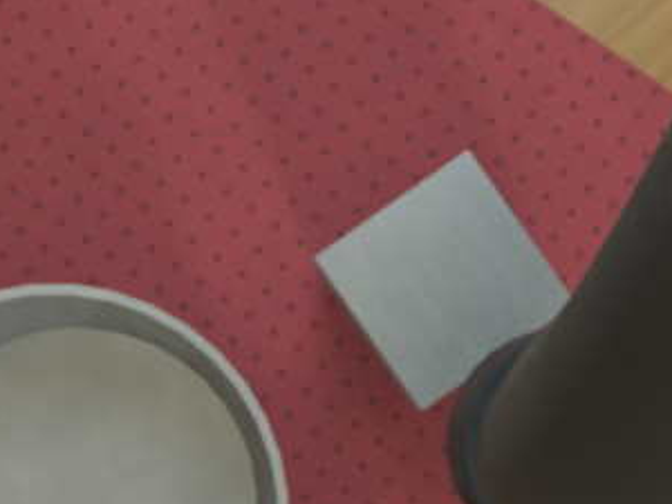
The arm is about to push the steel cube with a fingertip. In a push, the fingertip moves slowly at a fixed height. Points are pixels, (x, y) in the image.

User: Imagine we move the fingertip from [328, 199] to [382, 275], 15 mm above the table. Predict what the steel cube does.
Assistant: It slides, and turns counterclockwise by about 25° (seen from above).
